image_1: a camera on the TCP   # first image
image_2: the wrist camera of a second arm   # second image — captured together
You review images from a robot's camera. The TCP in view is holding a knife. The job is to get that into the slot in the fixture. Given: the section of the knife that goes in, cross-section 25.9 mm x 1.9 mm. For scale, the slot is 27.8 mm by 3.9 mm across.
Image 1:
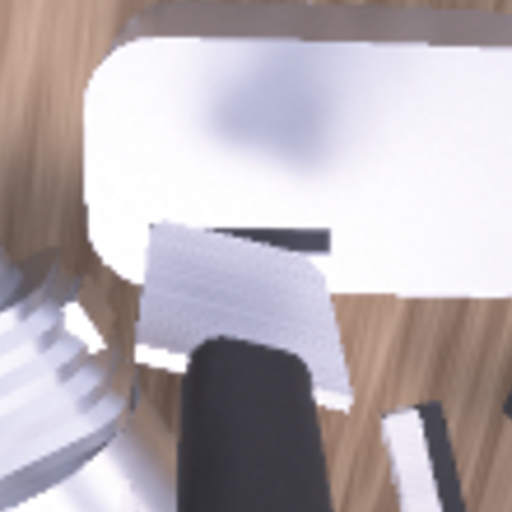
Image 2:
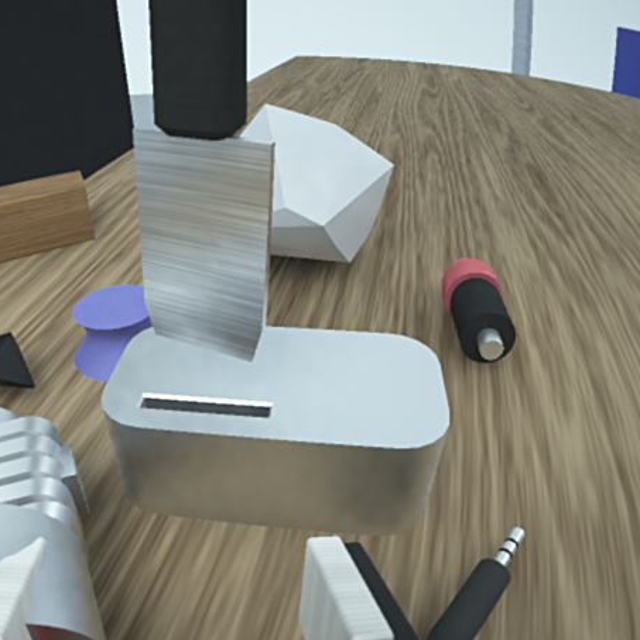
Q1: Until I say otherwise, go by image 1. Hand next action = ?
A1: Swing the knife's rear end 4 deg to the left, pivoting on its tip. Turn it 15 deg anticlockwise, as seen from its rear end. Move the knife 0.7 mm to the right and 4.7 mm further from the camera. Then slide it straight in.
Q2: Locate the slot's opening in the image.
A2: (239, 240)
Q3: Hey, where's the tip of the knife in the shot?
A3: (235, 239)
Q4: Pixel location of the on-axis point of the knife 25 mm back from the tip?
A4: (240, 310)
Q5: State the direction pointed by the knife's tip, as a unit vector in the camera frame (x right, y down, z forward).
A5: [-0.06, -0.44, 0.90]
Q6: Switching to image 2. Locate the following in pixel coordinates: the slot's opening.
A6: (203, 405)
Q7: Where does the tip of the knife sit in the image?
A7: (203, 346)
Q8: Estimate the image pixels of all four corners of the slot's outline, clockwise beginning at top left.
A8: (143, 395), (270, 404), (268, 416), (138, 406)
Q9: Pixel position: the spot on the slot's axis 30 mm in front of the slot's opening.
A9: (191, 279)
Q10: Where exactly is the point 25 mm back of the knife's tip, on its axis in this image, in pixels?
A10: (202, 235)
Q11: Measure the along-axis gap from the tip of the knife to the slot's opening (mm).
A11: 11.9
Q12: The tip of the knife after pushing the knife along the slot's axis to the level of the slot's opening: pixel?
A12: (207, 391)
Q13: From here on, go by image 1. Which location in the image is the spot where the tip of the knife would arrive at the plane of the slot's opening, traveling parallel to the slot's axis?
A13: (238, 211)
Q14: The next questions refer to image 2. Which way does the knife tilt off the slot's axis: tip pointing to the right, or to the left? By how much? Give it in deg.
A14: 4 deg left
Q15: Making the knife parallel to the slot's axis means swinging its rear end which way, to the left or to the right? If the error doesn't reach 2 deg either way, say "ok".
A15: left
